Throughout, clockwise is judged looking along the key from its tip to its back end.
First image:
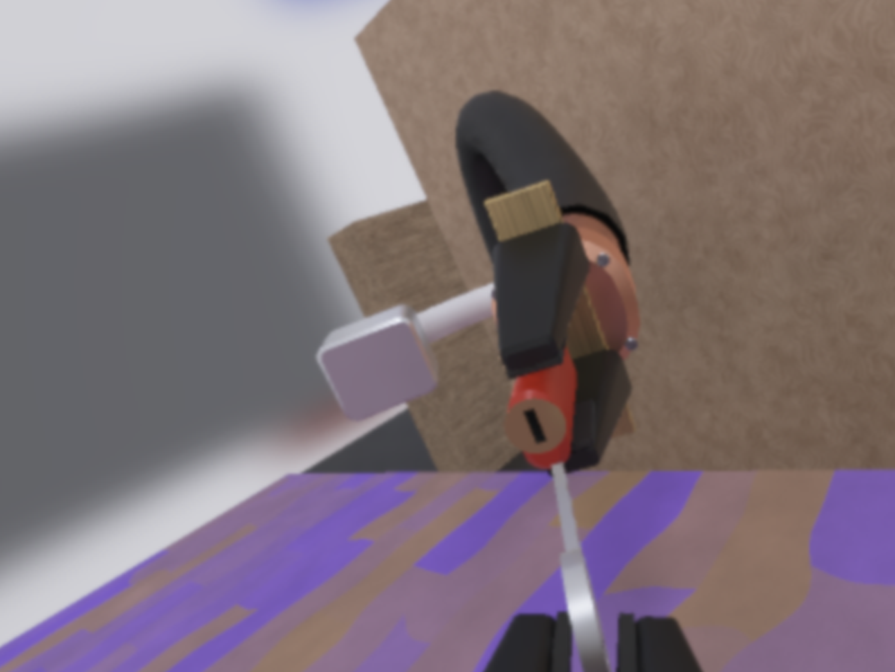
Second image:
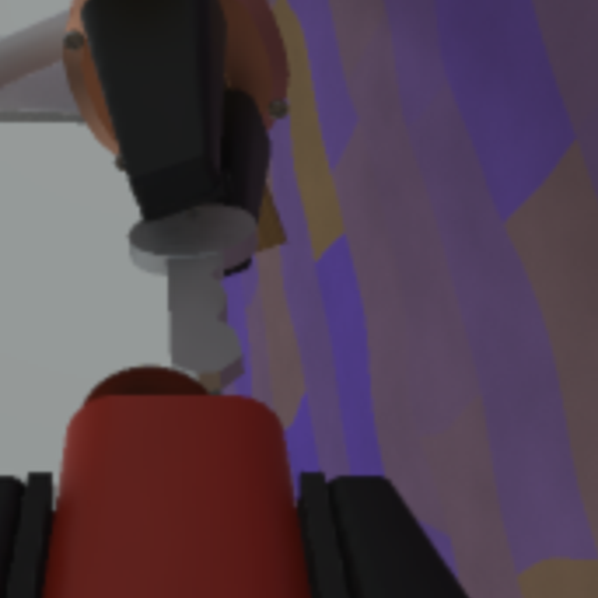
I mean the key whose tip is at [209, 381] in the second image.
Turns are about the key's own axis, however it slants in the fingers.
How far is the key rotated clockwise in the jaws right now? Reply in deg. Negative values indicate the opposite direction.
14

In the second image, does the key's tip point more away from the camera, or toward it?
toward
